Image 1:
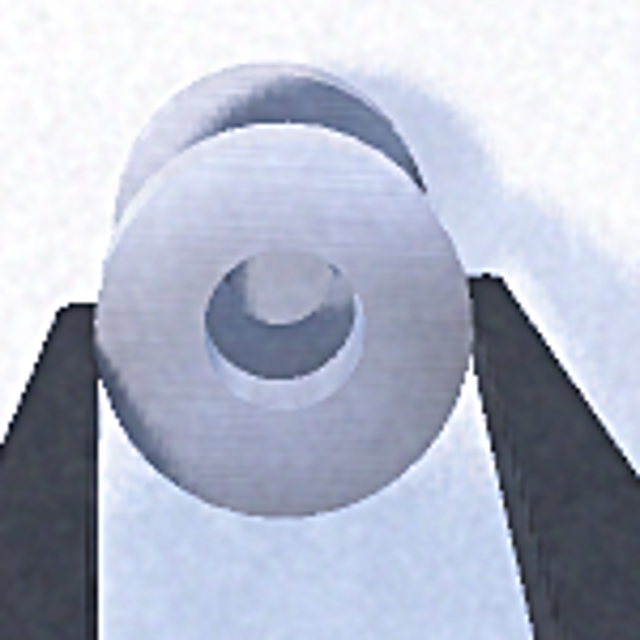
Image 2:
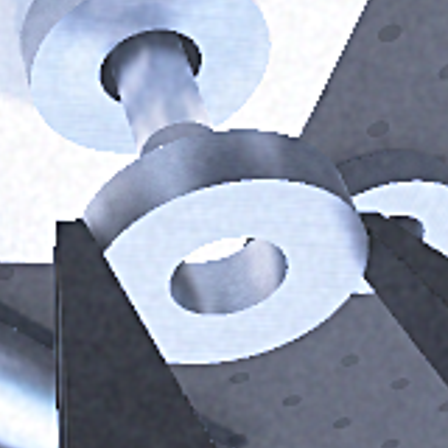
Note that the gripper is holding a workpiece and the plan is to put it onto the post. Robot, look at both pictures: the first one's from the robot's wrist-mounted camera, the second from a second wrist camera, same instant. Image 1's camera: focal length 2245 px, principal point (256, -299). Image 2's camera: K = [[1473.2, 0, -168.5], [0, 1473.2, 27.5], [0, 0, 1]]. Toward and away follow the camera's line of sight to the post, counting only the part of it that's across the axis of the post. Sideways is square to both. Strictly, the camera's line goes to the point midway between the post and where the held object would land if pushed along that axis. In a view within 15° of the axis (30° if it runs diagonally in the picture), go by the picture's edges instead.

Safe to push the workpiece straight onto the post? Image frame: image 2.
Yes. It's lined up and straight, so slide it straight on.
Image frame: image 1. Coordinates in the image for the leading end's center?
(279, 303)
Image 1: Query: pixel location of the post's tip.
(279, 271)
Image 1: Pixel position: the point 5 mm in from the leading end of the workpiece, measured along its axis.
(283, 322)
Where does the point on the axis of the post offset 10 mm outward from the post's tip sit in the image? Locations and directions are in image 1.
(286, 306)
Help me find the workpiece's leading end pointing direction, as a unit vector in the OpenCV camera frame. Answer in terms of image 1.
[-0.04, 0.00, 1.00]
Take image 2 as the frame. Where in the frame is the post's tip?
(179, 150)
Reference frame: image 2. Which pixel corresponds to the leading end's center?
(209, 223)
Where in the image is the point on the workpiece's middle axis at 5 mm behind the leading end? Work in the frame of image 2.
(222, 262)
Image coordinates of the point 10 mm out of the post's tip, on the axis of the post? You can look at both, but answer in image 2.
(204, 221)
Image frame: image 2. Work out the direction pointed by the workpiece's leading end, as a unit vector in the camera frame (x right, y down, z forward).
[-0.07, -0.64, 0.76]
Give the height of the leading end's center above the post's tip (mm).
10.1
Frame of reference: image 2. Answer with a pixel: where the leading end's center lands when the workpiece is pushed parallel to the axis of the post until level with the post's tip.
(183, 151)
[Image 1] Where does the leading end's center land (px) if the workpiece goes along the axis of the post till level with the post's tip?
(273, 268)
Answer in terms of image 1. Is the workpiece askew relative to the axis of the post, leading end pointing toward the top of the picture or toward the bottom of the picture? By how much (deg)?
0°
